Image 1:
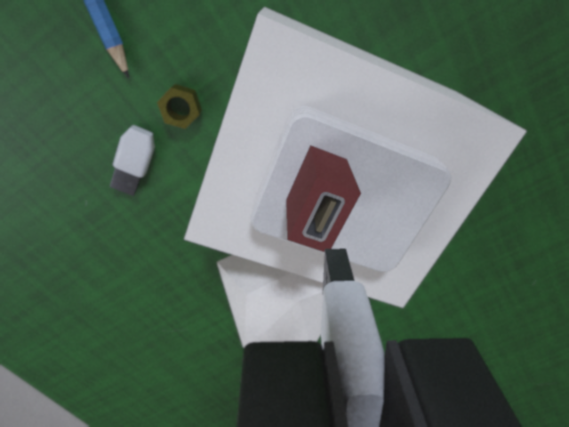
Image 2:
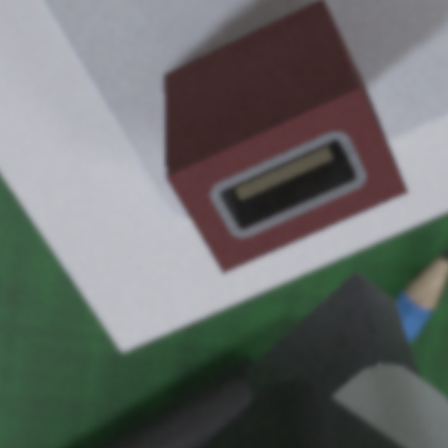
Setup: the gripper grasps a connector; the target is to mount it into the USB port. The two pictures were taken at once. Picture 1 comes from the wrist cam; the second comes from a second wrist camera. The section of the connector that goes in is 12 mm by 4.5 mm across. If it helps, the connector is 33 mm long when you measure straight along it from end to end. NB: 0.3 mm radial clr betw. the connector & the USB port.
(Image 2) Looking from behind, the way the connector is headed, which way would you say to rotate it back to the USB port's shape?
Clockwise.
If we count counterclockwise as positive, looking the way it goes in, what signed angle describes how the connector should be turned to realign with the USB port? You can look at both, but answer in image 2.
-22°
